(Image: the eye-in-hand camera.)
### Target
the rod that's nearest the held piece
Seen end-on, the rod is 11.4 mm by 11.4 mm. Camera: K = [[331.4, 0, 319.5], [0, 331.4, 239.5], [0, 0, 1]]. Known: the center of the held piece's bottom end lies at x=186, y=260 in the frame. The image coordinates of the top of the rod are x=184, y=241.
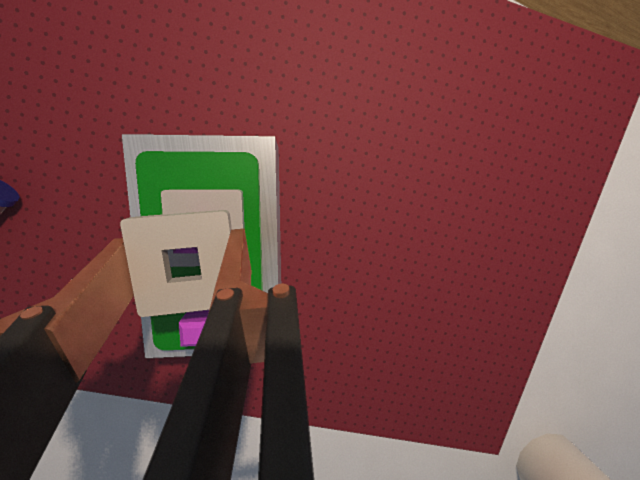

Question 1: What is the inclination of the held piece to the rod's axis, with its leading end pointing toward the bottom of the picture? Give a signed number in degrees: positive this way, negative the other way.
-0.7
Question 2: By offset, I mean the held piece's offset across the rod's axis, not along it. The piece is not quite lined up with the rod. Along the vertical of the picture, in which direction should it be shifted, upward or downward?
Upward
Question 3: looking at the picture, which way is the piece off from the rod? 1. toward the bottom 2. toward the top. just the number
1
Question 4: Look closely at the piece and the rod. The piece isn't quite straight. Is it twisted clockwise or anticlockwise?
anticlockwise
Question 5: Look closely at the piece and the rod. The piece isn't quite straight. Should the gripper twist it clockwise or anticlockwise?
clockwise
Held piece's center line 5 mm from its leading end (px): x=183, y=264
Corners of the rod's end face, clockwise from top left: x=174, y=232, x=193, y=232, x=194, y=249, x=176, y=249
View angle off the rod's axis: 19.8 deg
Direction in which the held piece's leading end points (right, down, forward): [-0.13, -0.20, 0.97]
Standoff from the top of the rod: 3.4 mm
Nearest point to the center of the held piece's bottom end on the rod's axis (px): x=182, y=242
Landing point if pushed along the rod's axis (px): x=188, y=258
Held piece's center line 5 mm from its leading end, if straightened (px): x=182, y=263
